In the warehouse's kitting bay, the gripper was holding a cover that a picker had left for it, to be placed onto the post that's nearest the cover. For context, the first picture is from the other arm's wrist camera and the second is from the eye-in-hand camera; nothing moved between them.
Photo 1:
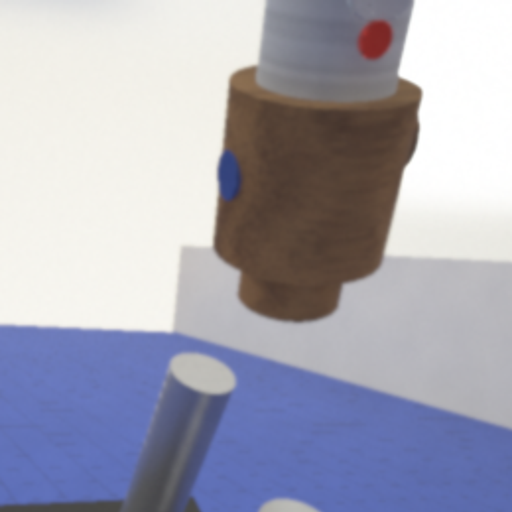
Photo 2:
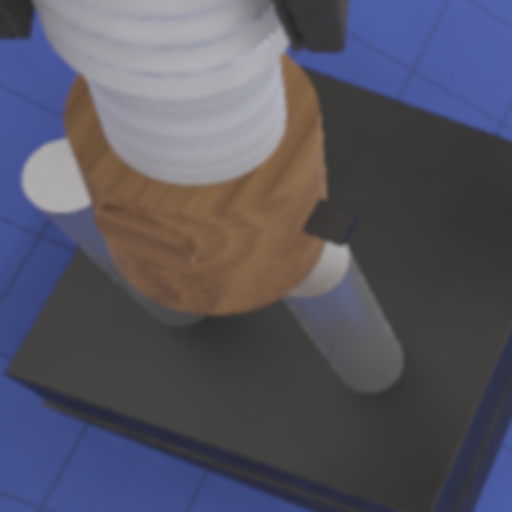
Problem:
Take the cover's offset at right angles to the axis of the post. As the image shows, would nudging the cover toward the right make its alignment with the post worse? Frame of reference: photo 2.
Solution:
No
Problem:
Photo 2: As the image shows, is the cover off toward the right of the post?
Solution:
No
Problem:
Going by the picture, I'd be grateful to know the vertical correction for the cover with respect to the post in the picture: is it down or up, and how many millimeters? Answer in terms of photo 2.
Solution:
Up, 9 mm
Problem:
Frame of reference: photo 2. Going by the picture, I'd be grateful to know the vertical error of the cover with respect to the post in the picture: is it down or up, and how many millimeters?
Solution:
Down, 9 mm
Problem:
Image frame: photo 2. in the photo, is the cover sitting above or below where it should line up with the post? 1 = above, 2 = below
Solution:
2
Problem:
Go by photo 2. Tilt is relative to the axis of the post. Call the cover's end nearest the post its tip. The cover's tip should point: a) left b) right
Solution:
b
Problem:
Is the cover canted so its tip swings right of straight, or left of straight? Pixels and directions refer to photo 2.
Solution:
Left
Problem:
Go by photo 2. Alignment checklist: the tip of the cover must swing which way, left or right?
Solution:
right
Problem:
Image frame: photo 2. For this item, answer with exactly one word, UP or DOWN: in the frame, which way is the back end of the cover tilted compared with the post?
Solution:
UP
